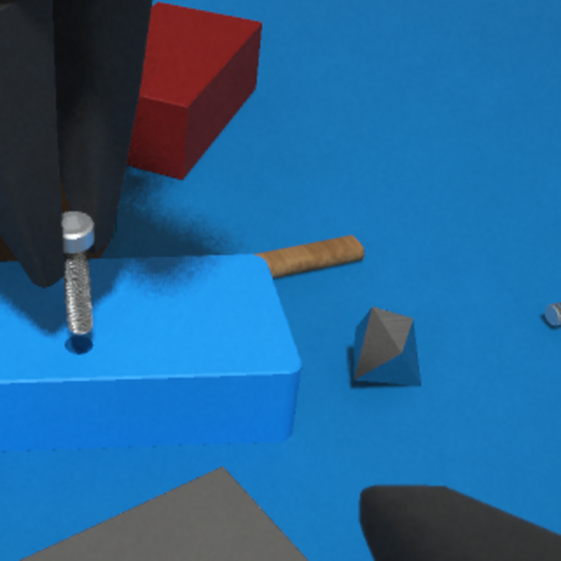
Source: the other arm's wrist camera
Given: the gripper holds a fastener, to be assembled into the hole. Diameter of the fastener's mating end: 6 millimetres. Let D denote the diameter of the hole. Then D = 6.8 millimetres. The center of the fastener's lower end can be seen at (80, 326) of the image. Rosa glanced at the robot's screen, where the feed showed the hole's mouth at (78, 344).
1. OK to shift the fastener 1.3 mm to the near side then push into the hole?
Not yet. That move goes the wrong way. Swing the fastener's top 3.5° right and 4.5° to the far side, pivoting on its bottom. Shift the fastener 1.3 mm to the far side. Then guide it straight in.
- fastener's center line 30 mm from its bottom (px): (72, 228)
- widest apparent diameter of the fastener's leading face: 24 px
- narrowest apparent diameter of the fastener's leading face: 17 px
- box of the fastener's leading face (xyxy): [68, 317, 92, 335]
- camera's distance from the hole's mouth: 26.6 cm
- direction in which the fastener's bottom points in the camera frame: [0.08, 0.82, 0.57]
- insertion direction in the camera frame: [0.01, 0.86, 0.50]
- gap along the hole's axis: 6.9 mm
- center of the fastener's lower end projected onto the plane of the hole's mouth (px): (80, 348)
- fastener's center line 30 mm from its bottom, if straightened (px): (81, 221)
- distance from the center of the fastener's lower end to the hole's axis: 1.4 mm
